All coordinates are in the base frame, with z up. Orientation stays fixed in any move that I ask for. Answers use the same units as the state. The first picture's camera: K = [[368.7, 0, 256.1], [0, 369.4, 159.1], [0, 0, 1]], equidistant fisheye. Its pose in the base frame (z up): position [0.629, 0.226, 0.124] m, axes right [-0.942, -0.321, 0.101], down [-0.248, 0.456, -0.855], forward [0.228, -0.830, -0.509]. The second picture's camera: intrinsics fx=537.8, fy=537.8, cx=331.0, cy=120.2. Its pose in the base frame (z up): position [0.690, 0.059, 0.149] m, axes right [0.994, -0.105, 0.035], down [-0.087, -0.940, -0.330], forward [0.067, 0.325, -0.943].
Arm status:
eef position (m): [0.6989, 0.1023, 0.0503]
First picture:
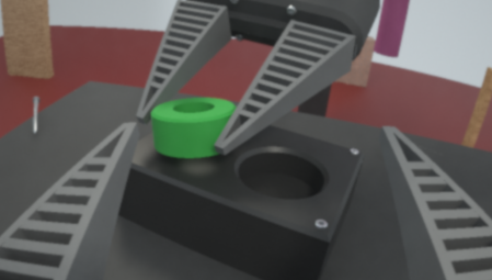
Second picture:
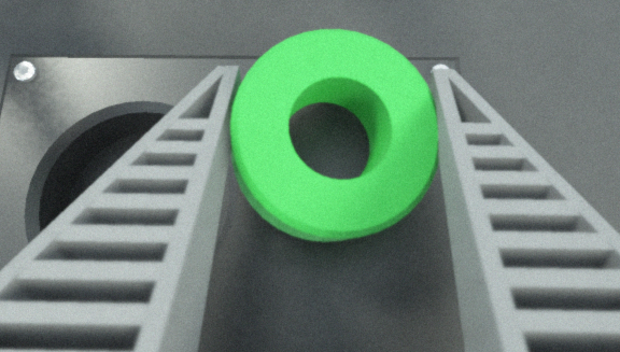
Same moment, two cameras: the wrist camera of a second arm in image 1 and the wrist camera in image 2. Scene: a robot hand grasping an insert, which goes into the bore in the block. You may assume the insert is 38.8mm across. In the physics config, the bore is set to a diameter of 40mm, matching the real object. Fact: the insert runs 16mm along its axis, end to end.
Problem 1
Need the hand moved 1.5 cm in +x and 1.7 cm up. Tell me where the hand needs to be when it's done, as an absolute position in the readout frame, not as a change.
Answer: [0.7139, 0.1023, 0.0673]
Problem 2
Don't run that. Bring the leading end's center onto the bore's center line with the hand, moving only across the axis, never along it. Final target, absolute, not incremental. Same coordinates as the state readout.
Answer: [0.6576, 0.0967, 0.0503]
